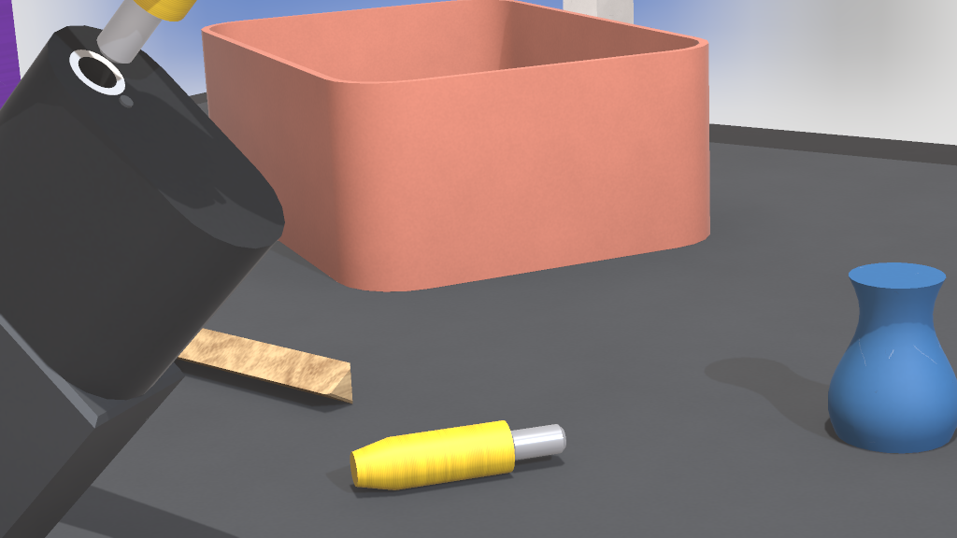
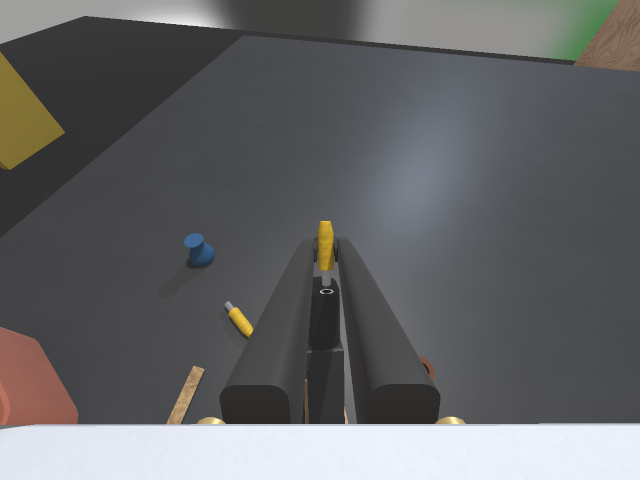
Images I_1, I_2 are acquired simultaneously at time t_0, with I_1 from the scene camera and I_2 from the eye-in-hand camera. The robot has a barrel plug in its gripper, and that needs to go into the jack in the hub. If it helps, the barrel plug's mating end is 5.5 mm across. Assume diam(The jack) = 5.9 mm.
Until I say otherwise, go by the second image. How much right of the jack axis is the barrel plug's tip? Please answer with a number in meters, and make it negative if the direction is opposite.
0.0000
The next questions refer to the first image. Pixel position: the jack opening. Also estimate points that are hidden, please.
(97, 72)
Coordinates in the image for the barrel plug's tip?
(111, 53)
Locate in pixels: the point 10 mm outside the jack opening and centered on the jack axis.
(135, 20)
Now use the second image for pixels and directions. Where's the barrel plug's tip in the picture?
(326, 285)
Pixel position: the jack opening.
(326, 291)
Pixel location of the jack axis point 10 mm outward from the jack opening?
(326, 276)
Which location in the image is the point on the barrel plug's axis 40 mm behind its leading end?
(325, 221)
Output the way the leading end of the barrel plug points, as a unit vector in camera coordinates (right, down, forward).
[0.02, 0.99, 0.14]
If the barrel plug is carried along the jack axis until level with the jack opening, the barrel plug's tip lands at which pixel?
(326, 291)
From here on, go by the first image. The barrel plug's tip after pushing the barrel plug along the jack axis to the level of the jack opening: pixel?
(97, 72)
